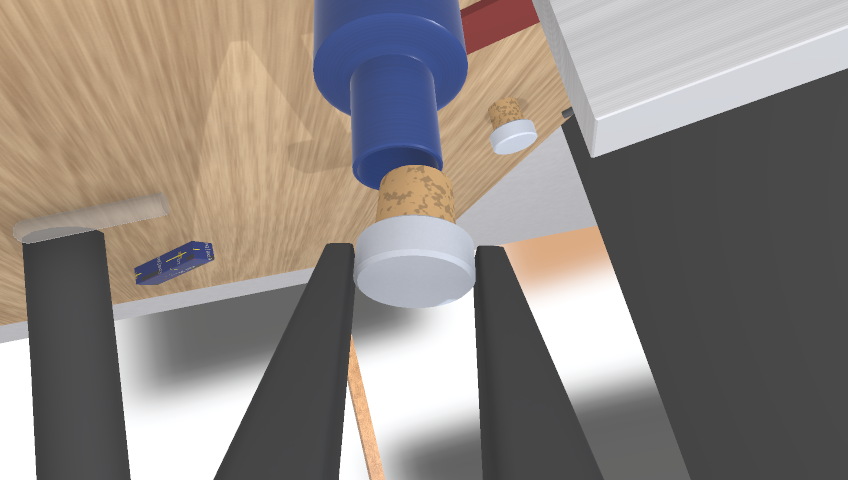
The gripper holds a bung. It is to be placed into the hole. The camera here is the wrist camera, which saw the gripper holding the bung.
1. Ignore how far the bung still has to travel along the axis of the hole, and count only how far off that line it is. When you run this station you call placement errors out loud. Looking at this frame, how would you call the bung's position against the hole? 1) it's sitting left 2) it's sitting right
2

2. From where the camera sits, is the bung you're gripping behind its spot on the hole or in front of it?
Behind

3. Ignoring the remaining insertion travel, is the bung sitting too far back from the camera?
Yes.

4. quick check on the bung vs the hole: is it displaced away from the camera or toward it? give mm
away from the camera, 2.4 mm

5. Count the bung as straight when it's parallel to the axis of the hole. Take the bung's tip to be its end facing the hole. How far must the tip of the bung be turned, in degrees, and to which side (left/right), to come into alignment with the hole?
5 degrees, left

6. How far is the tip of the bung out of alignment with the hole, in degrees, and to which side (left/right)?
5 degrees, right

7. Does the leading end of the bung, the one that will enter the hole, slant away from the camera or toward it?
away
